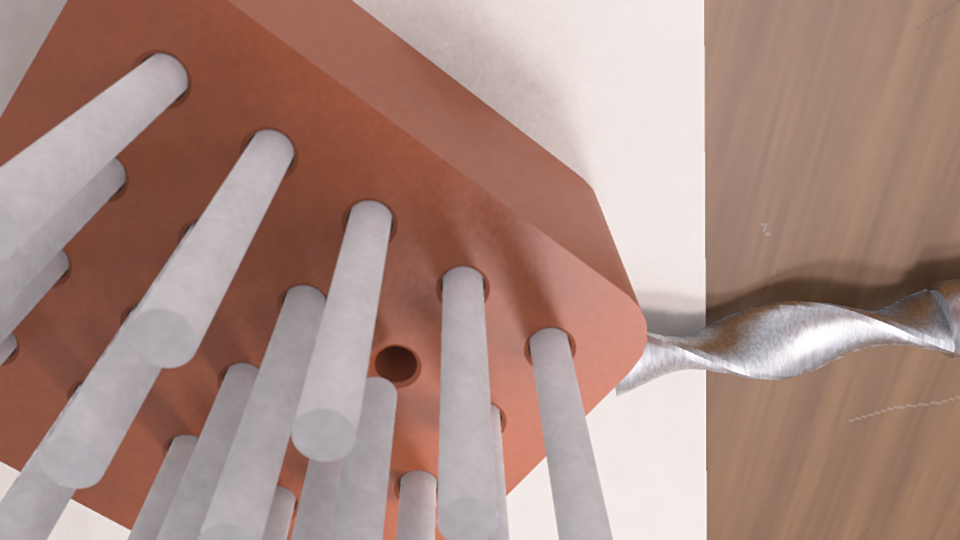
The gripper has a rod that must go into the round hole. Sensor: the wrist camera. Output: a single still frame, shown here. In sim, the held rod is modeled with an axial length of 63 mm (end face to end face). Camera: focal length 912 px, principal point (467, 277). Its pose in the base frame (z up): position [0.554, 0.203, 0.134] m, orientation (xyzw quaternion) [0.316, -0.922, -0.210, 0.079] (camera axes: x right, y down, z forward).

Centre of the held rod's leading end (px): (376, 394)
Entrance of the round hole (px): (395, 366)
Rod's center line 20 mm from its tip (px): (359, 515)
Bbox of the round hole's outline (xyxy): [374, 347, 417, 384]
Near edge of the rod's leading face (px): (378, 377)
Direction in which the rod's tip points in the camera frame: [-0.01, -0.44, 0.90]
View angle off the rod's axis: 34°
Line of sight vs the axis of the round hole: 32°
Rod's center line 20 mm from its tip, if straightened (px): (359, 515)
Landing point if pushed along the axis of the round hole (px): (381, 357)
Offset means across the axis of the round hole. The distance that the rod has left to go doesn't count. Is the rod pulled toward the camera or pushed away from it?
pulled
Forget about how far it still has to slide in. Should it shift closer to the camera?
No
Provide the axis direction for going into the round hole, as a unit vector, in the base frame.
[0.00, 0.00, -1.00]
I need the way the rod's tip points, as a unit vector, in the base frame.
[0.00, 0.00, -1.00]
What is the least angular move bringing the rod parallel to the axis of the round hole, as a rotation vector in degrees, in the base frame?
[0, 0, 0]
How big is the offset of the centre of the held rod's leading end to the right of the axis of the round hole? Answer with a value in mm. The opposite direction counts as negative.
-1.8
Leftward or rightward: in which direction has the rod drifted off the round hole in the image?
Leftward
